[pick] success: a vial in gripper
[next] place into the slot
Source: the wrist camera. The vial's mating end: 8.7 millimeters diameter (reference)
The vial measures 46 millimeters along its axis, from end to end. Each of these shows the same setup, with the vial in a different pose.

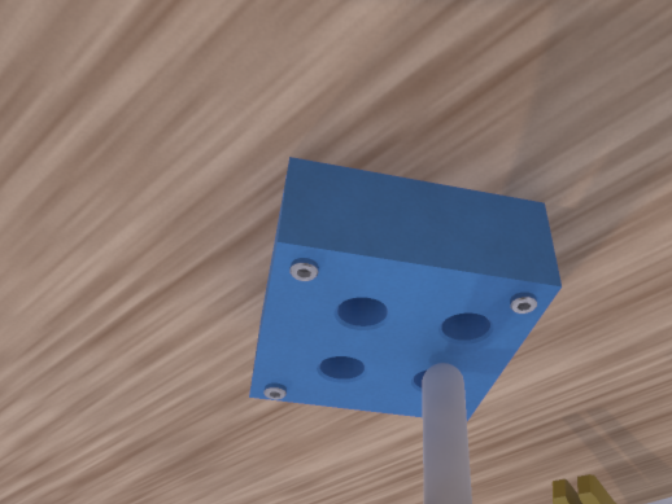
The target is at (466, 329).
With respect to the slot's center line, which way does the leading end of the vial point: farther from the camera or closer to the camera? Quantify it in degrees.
Farther, 5°

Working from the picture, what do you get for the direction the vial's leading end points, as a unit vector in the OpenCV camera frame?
[0.02, -0.70, 0.71]

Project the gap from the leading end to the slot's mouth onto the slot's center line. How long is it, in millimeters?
2 mm

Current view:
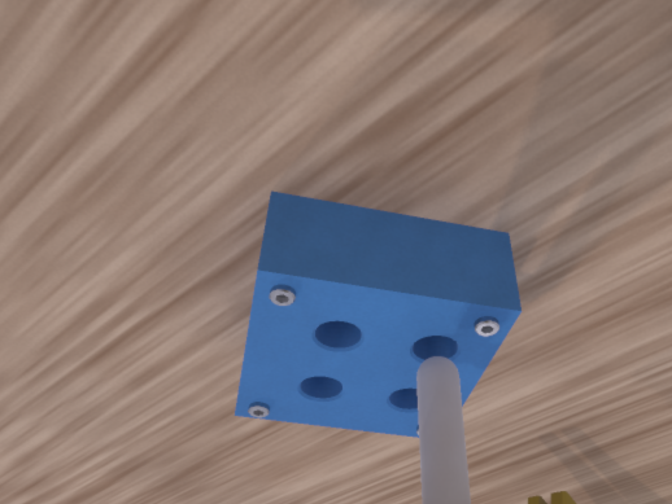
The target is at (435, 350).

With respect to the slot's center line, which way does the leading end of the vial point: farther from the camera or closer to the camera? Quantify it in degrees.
Closer, 2°

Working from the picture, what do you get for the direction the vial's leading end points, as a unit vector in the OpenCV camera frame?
[-0.01, -0.76, 0.65]

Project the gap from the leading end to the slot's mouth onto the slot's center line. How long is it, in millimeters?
4 mm

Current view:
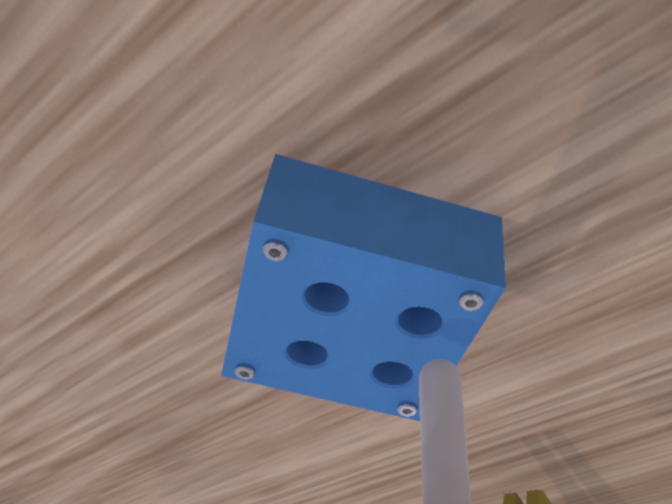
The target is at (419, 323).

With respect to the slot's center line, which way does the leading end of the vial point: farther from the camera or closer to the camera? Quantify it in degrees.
Closer, 3°

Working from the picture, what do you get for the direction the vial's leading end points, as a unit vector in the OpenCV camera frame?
[0.00, -0.73, 0.68]

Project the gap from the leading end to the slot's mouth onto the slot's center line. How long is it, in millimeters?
10 mm

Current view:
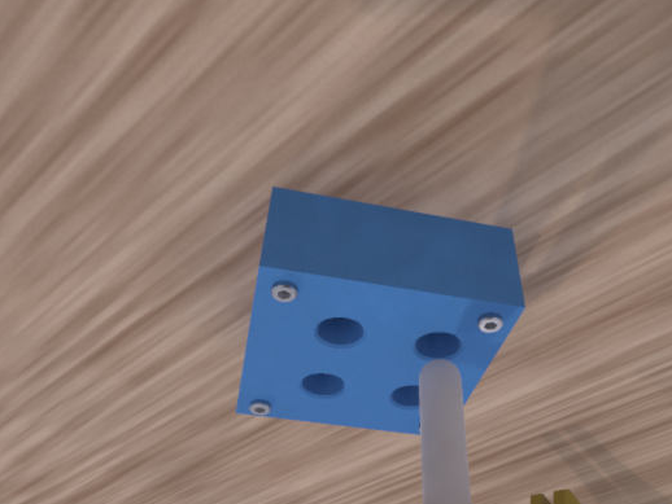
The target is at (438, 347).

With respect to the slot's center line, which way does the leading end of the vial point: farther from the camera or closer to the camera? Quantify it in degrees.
0°

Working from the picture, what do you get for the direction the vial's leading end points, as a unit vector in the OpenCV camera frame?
[0.00, -0.73, 0.68]

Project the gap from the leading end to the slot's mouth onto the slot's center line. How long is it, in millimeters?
4 mm
